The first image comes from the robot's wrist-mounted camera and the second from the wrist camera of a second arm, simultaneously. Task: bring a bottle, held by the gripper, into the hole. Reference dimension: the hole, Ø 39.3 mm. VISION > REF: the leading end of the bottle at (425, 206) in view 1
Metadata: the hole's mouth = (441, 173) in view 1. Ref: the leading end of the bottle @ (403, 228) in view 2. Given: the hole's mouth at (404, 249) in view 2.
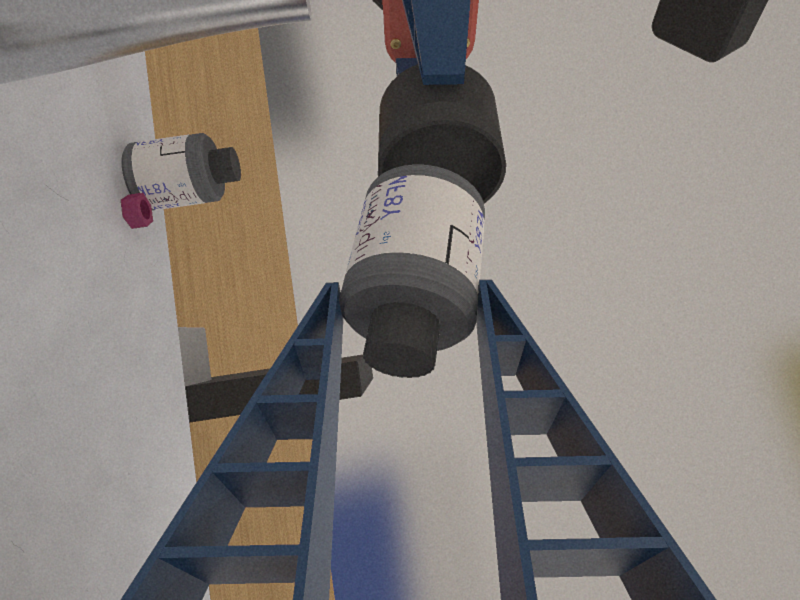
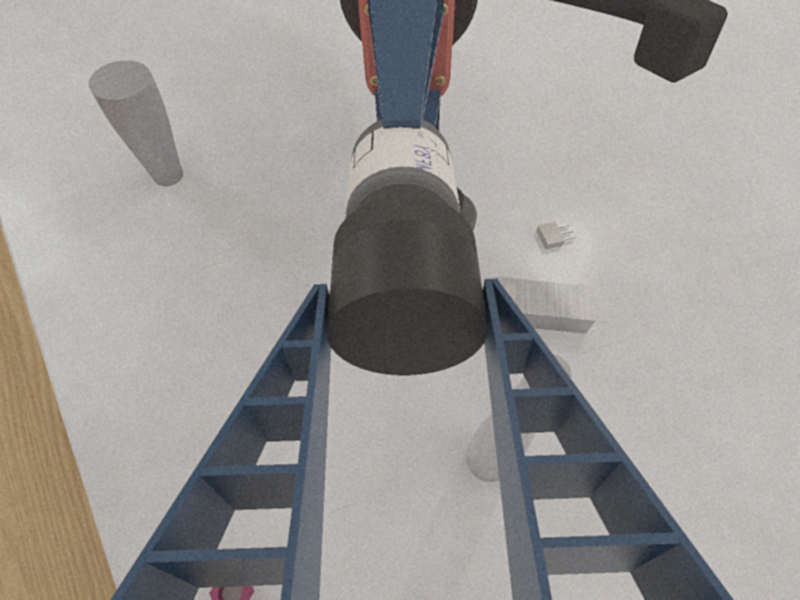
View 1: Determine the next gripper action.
Tilt the bottle's rear end 8.9° to the right, pivoting on its leading end. Shift the bottle 5.9 mm to the right. Then push it straight in.
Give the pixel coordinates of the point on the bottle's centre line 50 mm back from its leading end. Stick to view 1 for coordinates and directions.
(401, 344)
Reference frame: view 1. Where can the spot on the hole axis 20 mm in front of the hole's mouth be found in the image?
(445, 219)
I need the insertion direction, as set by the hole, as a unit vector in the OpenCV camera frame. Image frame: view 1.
[-0.02, -0.83, 0.56]
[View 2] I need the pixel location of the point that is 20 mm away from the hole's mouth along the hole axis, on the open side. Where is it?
(403, 202)
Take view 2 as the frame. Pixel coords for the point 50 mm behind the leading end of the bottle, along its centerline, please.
(401, 150)
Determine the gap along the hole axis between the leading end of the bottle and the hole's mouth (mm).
14.3 mm
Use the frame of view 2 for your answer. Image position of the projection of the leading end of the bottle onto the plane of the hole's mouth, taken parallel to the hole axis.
(404, 262)
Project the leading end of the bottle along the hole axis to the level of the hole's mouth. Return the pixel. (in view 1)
(423, 174)
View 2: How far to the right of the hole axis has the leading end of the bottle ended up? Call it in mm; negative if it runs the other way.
-0.3
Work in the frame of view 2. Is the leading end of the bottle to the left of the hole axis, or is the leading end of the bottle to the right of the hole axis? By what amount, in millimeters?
Left, 0.3 mm
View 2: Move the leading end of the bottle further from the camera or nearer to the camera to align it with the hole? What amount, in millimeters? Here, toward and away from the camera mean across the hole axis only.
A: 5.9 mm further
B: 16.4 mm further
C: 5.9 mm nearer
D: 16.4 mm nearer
C
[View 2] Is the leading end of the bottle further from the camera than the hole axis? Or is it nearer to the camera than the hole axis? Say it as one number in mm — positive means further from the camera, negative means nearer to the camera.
5.9
